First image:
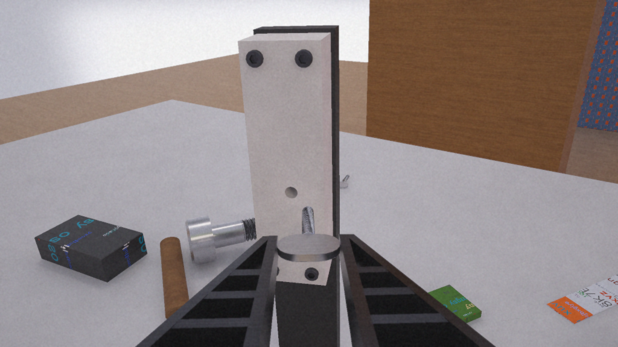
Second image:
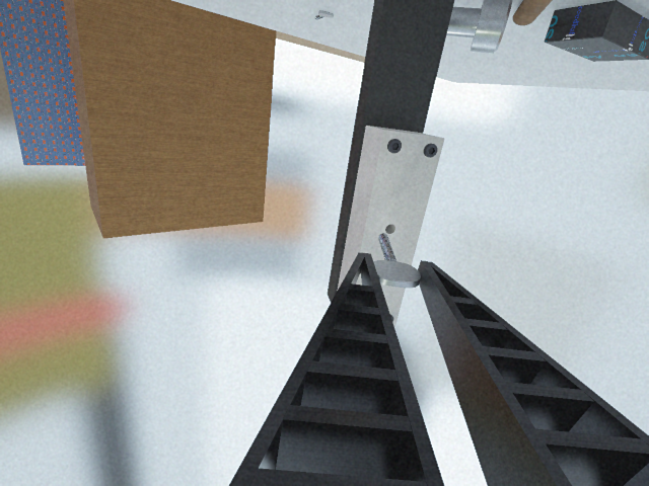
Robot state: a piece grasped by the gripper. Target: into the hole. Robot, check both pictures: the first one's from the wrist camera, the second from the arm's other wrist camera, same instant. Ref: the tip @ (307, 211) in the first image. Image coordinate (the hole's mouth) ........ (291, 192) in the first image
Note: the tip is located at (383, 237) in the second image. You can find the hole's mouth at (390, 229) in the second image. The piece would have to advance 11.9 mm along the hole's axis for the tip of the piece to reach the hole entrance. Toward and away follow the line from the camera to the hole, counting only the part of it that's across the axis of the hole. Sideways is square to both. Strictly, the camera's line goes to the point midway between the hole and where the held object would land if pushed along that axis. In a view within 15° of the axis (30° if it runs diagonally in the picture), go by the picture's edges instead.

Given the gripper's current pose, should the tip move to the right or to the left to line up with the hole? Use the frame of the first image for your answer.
Left
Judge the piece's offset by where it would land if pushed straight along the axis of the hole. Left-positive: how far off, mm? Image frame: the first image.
-8 mm
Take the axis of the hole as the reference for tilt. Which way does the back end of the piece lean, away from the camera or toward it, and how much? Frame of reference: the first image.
Toward the camera, 10.7 degrees.
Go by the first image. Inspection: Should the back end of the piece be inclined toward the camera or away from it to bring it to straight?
The back end should be inclined 10.7° away from the camera.
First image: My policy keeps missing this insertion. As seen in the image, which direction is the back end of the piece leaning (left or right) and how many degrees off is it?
Right, 7.8 degrees
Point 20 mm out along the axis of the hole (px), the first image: (277, 220)
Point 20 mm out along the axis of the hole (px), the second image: (410, 247)
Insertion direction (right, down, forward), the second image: [-0.21, -0.40, 0.89]
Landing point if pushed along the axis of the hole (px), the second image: (373, 226)
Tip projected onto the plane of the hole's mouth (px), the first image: (313, 195)
